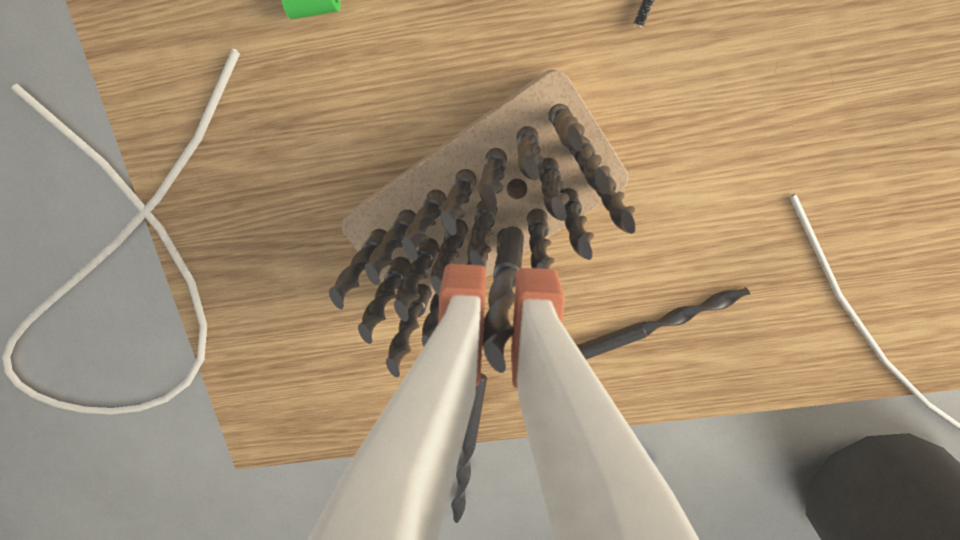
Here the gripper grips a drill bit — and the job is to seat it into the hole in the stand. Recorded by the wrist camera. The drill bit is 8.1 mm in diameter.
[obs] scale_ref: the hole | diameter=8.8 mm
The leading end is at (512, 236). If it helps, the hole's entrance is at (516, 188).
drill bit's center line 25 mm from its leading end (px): (509, 259)
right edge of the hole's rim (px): (527, 189)
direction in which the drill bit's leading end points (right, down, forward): [0.09, -0.33, 0.94]
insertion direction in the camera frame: [0.06, -0.34, 0.94]
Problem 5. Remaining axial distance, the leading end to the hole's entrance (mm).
Hard to tell from nearly end-on: about 28 to 54 mm. A side view would settle it.
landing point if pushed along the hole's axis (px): (513, 207)
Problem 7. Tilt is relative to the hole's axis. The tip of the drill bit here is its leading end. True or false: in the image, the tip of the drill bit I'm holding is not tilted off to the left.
True
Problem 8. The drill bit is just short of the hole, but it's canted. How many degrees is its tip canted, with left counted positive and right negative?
-2°
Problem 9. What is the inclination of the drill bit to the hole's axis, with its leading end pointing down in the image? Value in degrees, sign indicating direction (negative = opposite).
0
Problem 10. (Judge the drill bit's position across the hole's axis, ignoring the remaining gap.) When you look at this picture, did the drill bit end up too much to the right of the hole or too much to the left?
left
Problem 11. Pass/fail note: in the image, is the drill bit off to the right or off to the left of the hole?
Off to the left
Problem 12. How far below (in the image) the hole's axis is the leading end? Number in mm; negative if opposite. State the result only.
8
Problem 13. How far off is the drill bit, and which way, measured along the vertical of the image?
8 mm toward the bottom
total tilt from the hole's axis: 2°
